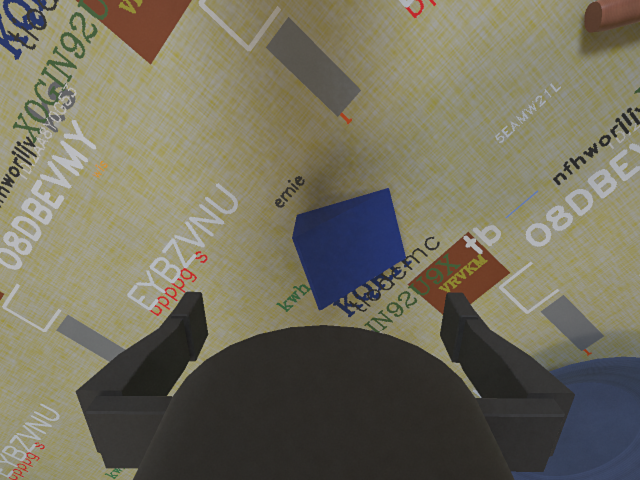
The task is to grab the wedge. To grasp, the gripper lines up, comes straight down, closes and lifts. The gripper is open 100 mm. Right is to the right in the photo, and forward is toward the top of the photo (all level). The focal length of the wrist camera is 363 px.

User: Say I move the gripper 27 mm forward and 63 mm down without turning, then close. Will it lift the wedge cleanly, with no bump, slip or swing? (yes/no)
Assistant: no
